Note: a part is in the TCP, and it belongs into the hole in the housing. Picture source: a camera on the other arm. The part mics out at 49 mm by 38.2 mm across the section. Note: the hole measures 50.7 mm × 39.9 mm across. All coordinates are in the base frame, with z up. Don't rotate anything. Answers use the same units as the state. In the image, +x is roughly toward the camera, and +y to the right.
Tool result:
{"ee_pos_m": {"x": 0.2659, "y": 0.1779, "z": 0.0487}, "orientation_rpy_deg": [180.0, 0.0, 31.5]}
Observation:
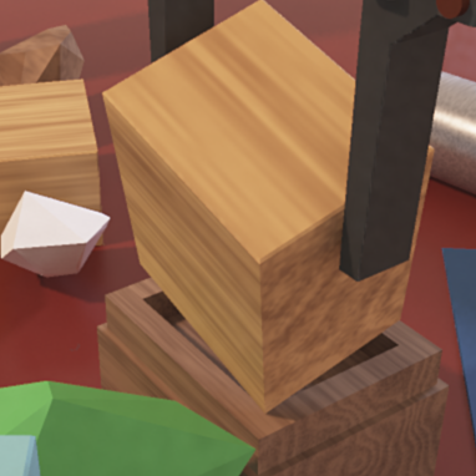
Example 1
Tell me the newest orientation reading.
[180.0, 0.0, 31.5]

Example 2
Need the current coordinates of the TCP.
{"x": 0.2659, "y": 0.1779, "z": 0.0487}

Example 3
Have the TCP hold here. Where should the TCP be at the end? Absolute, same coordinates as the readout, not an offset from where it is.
{"x": 0.2659, "y": 0.1779, "z": 0.0487}
